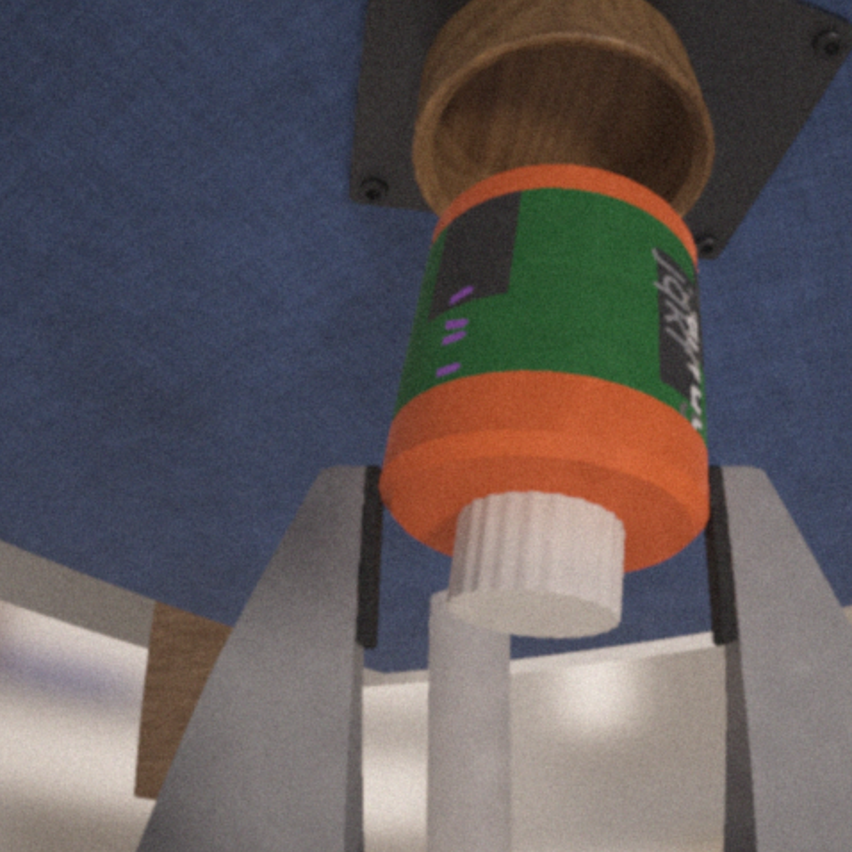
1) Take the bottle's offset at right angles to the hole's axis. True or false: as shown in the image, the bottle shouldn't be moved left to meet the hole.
True

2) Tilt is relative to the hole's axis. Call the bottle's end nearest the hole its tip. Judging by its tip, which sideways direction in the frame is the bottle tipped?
Right

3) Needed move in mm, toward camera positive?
7 mm
